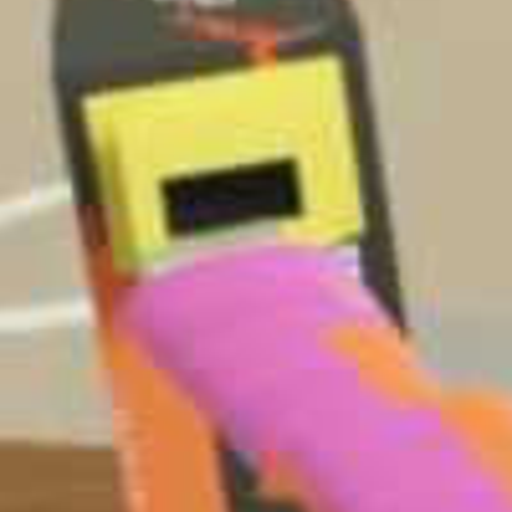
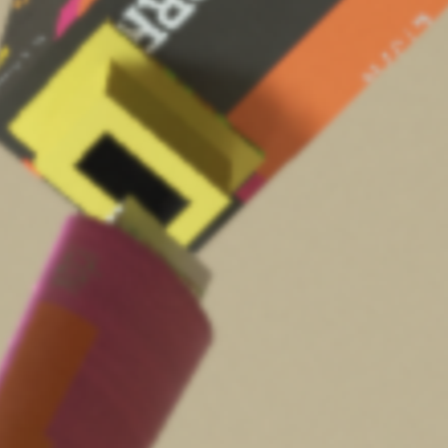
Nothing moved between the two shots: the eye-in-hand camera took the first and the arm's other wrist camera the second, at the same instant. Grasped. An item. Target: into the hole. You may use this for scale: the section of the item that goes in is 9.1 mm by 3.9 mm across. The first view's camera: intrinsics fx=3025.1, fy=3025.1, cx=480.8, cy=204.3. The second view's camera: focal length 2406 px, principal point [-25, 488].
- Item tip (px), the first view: [208, 262]
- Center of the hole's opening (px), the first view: [232, 197]
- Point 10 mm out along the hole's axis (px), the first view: [239, 237]
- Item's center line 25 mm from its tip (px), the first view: [296, 368]
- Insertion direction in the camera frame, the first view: [-0.13, -0.26, 0.96]
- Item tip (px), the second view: [155, 250]
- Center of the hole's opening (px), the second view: [131, 184]
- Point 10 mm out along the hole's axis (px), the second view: [125, 236]
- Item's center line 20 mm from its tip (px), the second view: [108, 342]
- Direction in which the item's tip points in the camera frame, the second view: [0.23, -0.41, 0.88]
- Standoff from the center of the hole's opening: 10.9 mm
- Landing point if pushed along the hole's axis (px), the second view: [161, 193]
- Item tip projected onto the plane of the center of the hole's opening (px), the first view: [201, 218]
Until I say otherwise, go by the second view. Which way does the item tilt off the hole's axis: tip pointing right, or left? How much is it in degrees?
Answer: 8° right
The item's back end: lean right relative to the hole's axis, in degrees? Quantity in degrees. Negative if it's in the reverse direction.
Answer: -8
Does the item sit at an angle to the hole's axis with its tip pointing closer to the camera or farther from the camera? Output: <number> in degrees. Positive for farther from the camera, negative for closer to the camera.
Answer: +5
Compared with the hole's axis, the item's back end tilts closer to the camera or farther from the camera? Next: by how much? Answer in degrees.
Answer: 5° closer
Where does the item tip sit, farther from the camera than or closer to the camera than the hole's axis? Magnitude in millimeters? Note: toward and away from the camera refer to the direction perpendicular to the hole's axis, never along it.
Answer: 0.5 mm farther
